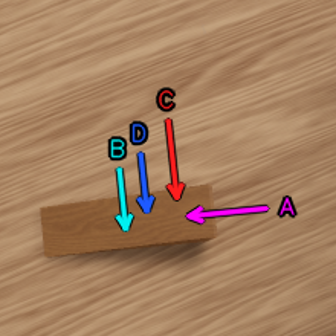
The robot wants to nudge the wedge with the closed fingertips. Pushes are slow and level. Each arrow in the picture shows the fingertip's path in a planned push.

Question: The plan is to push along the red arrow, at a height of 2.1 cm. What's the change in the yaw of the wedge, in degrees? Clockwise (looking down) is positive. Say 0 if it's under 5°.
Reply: 13
